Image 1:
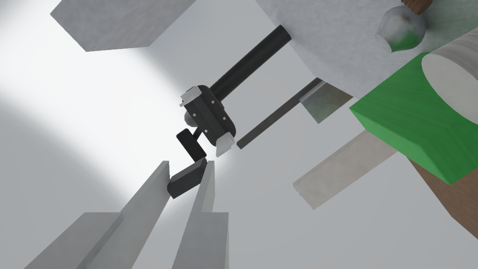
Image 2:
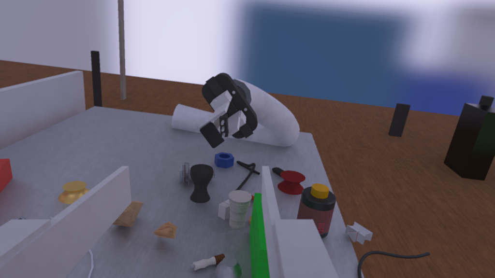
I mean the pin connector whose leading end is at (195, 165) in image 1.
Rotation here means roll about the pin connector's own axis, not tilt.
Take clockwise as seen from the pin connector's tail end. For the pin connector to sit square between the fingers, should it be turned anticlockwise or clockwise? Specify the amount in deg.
Clockwise, 32 deg
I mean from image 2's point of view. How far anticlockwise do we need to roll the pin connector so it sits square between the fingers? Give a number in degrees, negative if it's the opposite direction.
+32
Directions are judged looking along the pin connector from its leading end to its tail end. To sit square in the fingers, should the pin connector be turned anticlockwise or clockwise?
Anticlockwise
